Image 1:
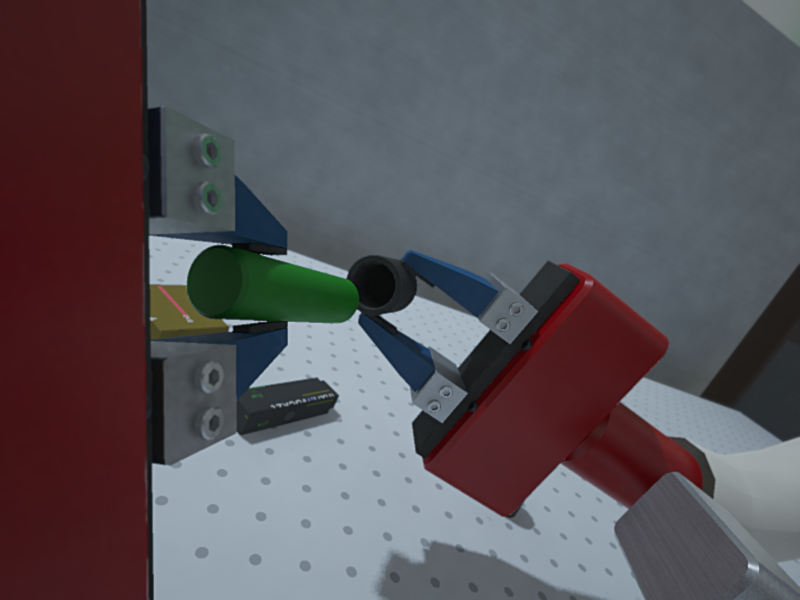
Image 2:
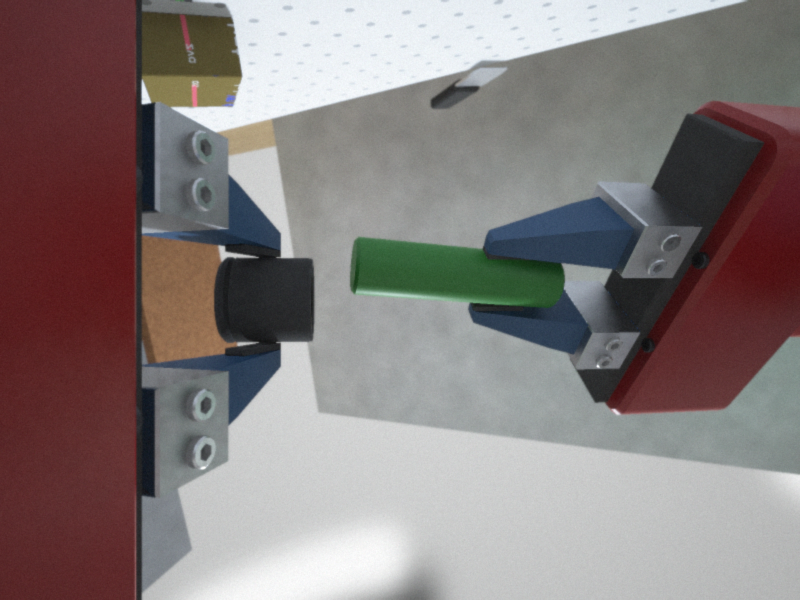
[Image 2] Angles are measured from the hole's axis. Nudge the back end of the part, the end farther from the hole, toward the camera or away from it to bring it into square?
Toward the camera

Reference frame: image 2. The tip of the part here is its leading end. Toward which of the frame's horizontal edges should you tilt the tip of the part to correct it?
Toward the bottom edge

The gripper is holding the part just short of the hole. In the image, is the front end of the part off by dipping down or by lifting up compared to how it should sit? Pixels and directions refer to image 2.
up

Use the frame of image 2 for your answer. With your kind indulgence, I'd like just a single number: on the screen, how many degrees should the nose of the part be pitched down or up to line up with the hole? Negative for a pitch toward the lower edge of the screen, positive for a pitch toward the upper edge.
-4°

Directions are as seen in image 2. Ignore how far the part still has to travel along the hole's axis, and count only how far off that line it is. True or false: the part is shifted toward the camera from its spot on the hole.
False

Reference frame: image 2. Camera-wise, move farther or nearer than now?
Nearer

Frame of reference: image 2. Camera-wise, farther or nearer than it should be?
Farther

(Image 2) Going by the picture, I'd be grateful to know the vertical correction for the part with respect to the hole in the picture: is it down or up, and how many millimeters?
Down, 10.1 mm

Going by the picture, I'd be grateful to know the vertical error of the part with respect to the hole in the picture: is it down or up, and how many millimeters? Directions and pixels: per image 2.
Up, 10.1 mm

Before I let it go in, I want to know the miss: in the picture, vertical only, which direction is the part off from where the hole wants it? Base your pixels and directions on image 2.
Up
